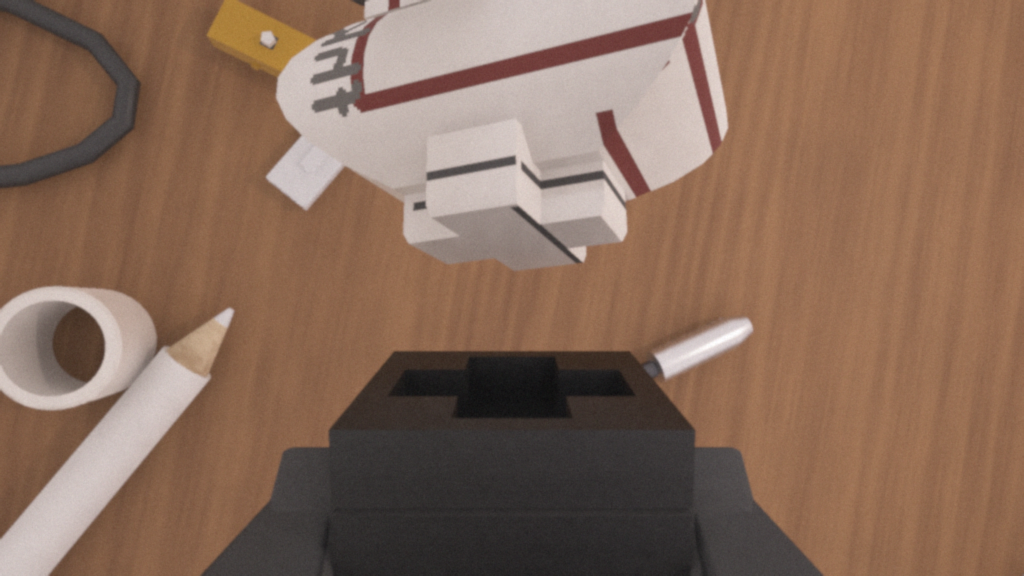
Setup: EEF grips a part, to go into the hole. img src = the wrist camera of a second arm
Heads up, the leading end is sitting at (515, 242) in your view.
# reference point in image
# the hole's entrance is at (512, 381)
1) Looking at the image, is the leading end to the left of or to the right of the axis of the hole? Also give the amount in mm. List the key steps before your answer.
Leading end at (515, 242), hole at (512, 381)
Gap along the axis ≈ 15.6 mm
Pushed straight in, it lands at (515, 366)
Its miss has a component of 3.4 px right
Scale that way ≈ 8.3 px/mm
Offset = 3.4 / 8.3 = 0.4 mm
Answer: right, 0.4 mm

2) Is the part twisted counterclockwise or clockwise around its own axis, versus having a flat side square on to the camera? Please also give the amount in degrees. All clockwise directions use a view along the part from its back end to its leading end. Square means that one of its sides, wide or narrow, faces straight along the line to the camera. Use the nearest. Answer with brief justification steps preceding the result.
Across its leading end, its midline runs from (429, 254) to (611, 229)
Square to the camera, that would run from (417, 243) to (613, 241)
So it's rolled about 22° clockwise
Answer: clockwise, 22°

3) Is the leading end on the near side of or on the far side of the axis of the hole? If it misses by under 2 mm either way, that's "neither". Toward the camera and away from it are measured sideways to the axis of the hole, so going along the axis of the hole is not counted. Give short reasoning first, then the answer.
Leading end at (515, 242), hole at (512, 381)
Gap along the axis ≈ 15.6 mm
Pushed straight in, it lands at (515, 366)
Its miss has a component of 15.8 px to the far side
Scale that way ≈ 2.07 px/mm
Offset = 15.8 / 2.07 = 7.6 mm
Answer: far side

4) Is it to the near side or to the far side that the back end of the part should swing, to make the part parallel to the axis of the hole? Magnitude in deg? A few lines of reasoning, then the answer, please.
If it were straight, the part would be seen about 87° from end-on
It's seen about 108° from end-on
Its back end leans 108 - 87 = 21° to the far side, so its leading end points to the near side
Answer: near side, 21°

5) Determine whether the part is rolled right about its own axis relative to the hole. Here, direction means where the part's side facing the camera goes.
no

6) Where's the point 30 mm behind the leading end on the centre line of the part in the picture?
(512, 29)

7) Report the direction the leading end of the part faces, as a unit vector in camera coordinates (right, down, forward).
[0.01, 0.97, -0.24]

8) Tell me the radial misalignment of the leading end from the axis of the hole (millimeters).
7.7 mm
